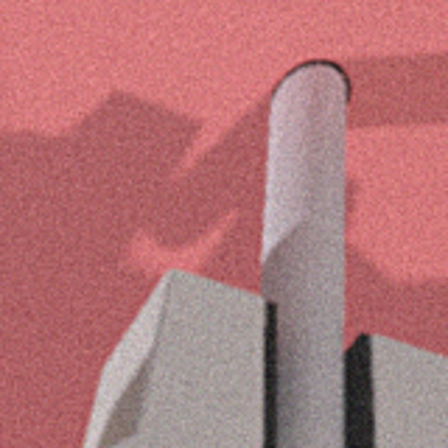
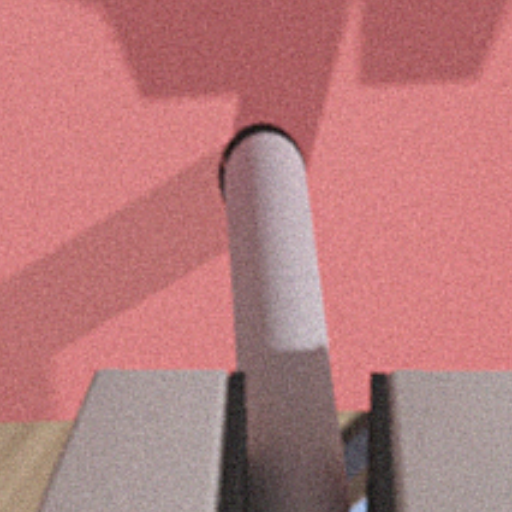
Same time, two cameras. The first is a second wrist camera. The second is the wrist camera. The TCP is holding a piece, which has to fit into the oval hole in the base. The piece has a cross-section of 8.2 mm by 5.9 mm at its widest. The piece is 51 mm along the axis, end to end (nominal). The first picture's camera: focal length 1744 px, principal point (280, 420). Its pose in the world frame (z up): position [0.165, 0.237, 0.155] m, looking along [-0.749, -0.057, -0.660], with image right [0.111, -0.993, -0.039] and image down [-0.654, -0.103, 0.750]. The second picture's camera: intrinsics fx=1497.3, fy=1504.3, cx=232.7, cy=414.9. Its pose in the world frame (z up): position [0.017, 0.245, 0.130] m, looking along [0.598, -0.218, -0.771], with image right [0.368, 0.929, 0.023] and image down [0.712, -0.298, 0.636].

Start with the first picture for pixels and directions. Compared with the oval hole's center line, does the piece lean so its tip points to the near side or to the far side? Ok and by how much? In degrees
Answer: 2.7° to the far side
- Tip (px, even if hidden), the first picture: (308, 99)
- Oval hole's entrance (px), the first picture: (310, 97)
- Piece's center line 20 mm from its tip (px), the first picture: (303, 250)
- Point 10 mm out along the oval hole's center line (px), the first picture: (307, 173)
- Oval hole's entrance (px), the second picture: (261, 176)
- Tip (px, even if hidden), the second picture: (264, 178)
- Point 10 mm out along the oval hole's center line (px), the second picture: (267, 252)
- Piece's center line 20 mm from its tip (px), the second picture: (282, 354)
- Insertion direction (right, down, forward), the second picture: [-0.02, -0.64, 0.77]
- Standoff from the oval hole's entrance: 0.3 mm
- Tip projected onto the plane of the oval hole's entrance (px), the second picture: (264, 176)
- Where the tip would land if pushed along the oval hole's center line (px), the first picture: (308, 96)

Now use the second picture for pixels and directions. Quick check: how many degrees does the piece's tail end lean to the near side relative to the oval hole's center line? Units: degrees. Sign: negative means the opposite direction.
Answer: -2.6

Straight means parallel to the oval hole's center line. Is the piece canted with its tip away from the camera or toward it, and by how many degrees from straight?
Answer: Tip toward the camera, 2.6°
